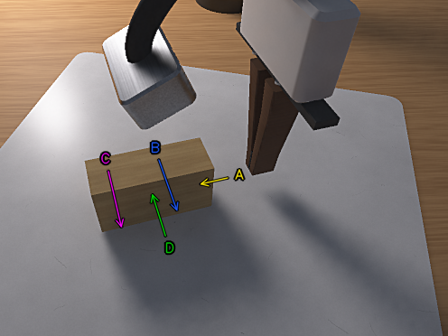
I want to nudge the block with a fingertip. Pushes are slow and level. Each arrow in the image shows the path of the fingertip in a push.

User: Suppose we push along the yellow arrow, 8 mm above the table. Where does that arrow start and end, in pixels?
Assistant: From (227, 177) to (201, 183)

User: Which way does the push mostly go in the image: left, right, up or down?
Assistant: left

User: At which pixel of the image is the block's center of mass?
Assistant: (151, 184)

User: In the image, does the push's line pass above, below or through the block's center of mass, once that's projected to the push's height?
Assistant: Through it

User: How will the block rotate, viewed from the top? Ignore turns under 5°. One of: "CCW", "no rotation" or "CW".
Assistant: no rotation
